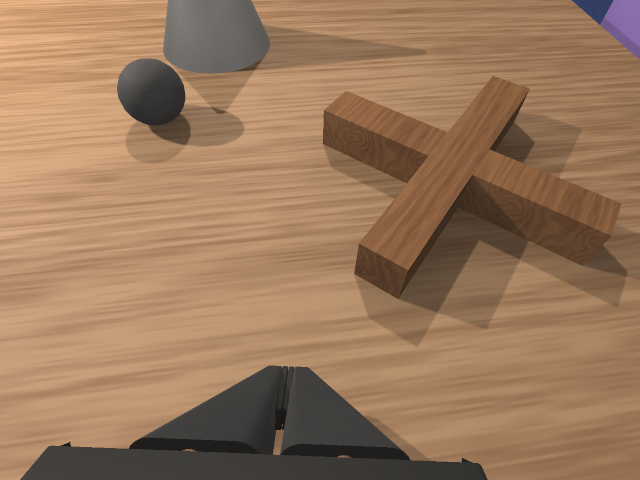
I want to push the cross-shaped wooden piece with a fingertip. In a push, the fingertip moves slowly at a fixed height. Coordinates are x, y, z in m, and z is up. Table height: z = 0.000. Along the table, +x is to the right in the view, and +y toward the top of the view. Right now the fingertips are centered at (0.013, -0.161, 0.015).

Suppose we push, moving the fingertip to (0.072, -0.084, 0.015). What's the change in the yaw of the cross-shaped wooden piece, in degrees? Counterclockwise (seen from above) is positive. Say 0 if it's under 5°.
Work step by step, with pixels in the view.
The push goes from (288, 375) to (416, 217).
In the view, it goes mostly up.
The center of mass is at (452, 169).
The push's line passes through the center of mass.
Pushing up, through the center of mass, slides it with almost no turn.
Answer: 0
